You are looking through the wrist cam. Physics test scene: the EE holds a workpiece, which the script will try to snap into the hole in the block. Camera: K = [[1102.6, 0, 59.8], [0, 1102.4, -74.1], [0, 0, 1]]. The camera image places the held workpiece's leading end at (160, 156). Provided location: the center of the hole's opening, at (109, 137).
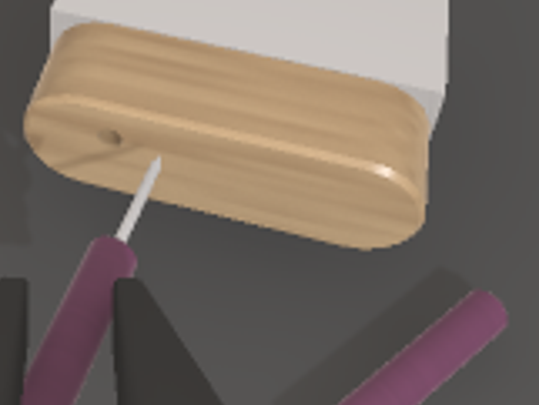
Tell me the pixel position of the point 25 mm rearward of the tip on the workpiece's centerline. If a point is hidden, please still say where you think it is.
(111, 259)
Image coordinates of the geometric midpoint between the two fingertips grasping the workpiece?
(70, 312)
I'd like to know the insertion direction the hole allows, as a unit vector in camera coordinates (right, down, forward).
[0.28, -0.61, 0.74]
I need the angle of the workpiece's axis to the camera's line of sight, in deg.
45
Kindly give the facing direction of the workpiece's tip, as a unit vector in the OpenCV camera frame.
[0.38, -0.48, 0.79]
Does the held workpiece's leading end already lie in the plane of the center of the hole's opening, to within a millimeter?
no
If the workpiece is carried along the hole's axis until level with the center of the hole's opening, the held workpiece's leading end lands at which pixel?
(166, 135)
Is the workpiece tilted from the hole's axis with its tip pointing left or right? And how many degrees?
7° right
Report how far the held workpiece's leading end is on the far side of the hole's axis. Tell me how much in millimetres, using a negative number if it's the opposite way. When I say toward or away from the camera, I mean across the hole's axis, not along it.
-5.7
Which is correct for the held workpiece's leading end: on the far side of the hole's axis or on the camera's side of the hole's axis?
camera's side
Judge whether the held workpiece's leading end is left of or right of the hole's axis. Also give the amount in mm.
9.4 mm right
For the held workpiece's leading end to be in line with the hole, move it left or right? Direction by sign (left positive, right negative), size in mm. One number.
9.4
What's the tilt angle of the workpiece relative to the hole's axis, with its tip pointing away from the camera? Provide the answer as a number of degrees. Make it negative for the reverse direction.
7
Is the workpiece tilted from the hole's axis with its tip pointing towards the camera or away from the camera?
away
